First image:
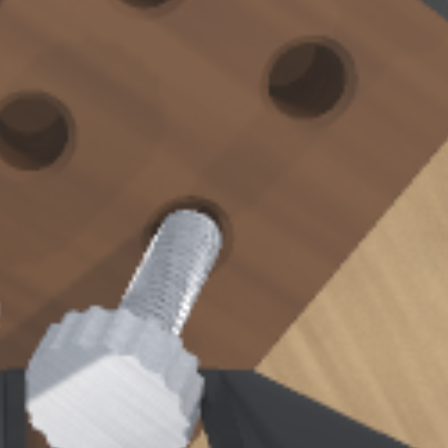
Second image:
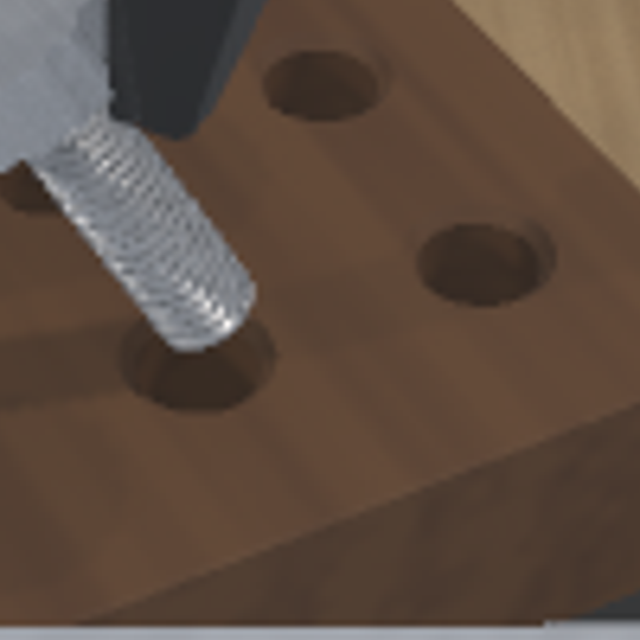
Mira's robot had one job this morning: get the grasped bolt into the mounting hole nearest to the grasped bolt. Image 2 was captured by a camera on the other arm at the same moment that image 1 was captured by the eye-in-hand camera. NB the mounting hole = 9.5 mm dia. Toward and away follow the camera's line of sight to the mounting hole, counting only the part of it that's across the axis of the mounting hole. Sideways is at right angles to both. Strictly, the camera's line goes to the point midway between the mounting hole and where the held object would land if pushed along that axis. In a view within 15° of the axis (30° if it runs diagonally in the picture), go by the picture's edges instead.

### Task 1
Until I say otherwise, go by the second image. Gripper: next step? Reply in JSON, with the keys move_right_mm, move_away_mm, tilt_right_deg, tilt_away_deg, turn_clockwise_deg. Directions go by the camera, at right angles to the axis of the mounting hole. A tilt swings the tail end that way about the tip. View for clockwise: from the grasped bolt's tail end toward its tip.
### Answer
{"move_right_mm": -0.9, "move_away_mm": -1.6, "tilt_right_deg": 28, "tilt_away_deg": 4, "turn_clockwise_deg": 0}
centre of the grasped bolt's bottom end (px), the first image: (191, 234)
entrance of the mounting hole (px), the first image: (187, 239)
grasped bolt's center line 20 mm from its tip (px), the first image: (142, 333)
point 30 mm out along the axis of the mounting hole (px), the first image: (221, 336)
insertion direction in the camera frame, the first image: [0.00, -0.43, 0.90]
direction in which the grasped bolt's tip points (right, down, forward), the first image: [0.37, -0.63, 0.68]
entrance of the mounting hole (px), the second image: (197, 356)
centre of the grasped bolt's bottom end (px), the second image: (208, 309)
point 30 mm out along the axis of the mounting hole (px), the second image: (194, 37)
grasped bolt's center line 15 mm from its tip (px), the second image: (110, 181)
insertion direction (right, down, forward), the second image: [0.03, 0.83, 0.55]
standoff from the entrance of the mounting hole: 3 mm
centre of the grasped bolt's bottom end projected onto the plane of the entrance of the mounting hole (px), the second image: (208, 341)
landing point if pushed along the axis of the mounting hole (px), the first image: (188, 226)
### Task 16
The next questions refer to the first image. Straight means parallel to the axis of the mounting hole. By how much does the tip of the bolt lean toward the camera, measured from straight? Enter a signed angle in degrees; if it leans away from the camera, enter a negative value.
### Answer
8°
